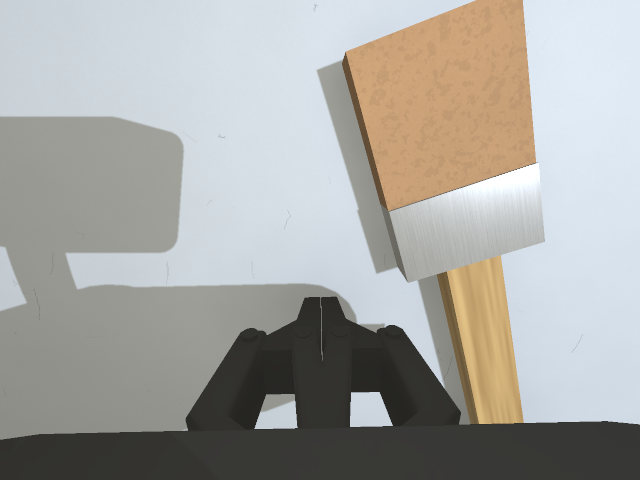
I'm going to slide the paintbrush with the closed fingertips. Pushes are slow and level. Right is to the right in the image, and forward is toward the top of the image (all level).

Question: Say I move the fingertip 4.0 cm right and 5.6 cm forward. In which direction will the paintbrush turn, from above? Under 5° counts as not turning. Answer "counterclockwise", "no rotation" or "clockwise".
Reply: clockwise
